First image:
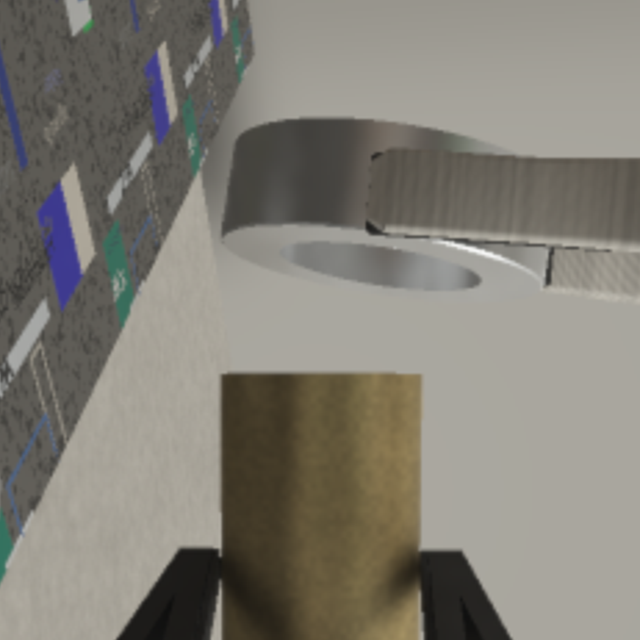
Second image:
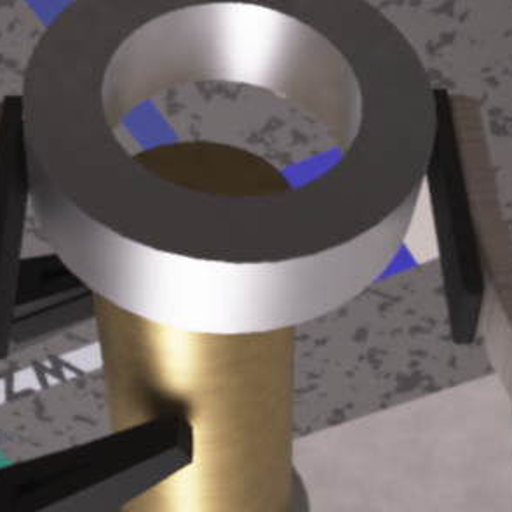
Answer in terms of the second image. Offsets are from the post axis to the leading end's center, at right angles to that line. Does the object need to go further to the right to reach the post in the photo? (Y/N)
N

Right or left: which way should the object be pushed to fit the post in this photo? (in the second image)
It should be pushed to the left.

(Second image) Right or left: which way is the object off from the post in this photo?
It's off to the right.

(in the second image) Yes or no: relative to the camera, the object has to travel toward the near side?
No

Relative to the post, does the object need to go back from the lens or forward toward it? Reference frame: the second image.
Back from the lens, 7.6 mm.

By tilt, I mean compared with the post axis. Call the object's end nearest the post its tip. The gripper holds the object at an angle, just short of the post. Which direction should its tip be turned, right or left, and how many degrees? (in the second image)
Right, 5 degrees

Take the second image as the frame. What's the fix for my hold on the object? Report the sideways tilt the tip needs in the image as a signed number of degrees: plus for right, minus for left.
5°

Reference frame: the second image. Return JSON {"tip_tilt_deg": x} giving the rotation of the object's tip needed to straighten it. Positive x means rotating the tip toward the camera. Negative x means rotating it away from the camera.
{"tip_tilt_deg": 9}

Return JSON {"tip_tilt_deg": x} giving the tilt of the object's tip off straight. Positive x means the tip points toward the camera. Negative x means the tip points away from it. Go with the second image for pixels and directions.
{"tip_tilt_deg": -9}

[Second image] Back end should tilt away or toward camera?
away
